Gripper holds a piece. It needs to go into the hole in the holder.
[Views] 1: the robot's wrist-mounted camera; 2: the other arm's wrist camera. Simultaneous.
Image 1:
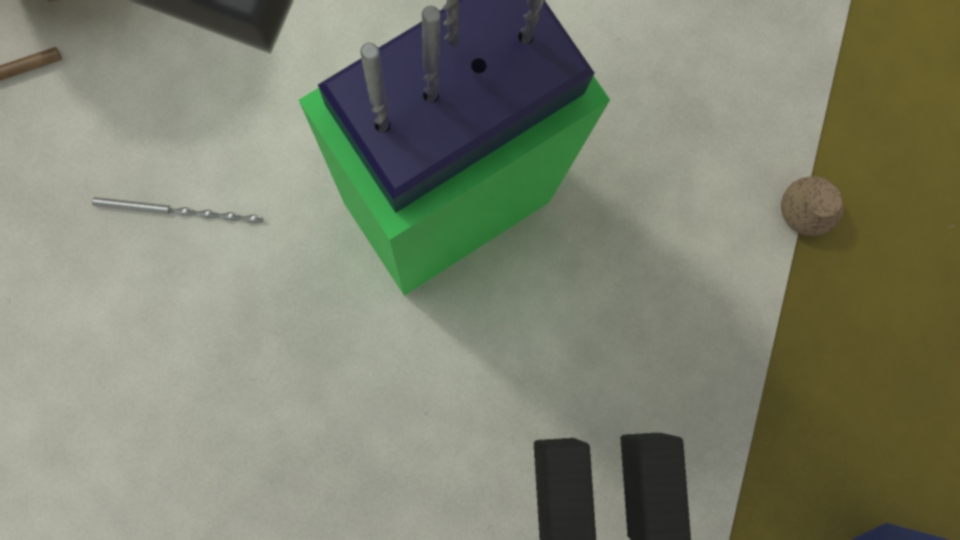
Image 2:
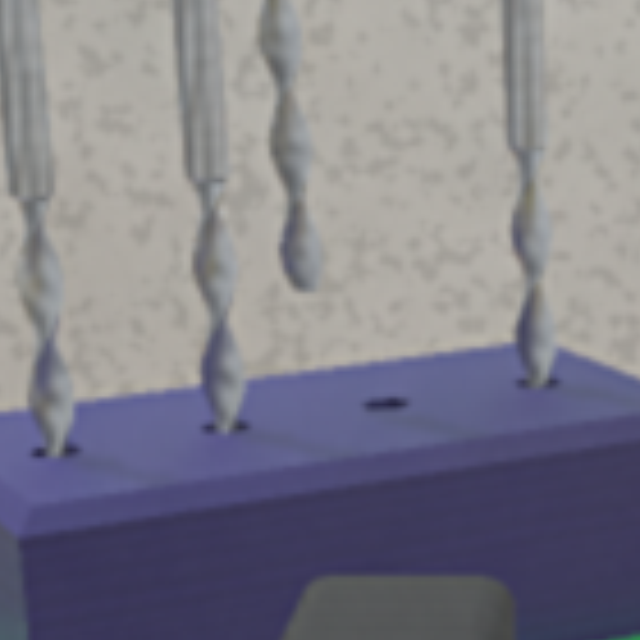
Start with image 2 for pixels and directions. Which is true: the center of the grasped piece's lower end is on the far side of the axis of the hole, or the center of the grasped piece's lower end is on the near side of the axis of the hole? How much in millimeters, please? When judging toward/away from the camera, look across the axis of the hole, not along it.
far side, 3.3 mm

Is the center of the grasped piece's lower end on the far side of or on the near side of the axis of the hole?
far side

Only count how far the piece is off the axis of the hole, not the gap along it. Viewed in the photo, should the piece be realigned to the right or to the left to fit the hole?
Right

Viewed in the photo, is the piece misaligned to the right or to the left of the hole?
Left

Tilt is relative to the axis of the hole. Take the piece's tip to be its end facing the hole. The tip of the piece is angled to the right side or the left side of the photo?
It is angled to the right side.

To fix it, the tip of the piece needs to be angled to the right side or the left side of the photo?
It needs to be angled to the left side.
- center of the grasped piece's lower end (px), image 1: (451, 42)
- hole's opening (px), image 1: (478, 65)
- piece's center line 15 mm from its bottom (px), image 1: (450, 12)
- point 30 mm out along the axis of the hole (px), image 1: (486, 9)
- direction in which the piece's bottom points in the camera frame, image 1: [-0.01, 0.14, 0.99]
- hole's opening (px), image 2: (386, 404)
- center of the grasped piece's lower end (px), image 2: (304, 289)
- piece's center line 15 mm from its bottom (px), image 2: (284, 82)
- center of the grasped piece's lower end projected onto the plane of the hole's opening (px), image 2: (311, 397)
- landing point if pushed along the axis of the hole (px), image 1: (450, 56)
